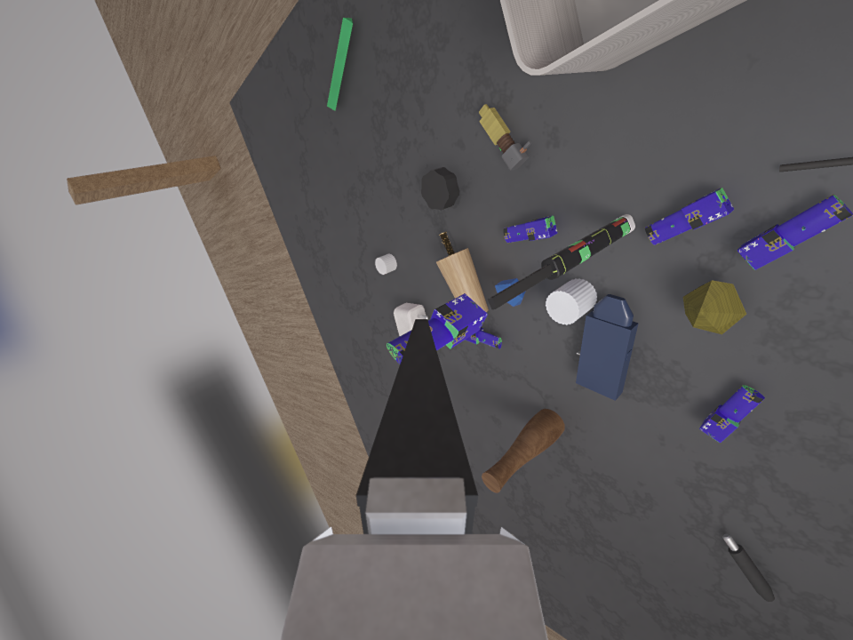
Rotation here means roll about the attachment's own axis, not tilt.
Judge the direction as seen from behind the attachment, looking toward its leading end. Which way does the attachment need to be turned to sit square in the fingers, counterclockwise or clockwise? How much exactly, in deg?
20° counterclockwise
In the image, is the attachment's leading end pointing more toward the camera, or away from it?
away
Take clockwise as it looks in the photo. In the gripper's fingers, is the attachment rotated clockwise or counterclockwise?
clockwise
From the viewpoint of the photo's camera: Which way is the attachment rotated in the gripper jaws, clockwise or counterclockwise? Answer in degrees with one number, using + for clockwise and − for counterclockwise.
20
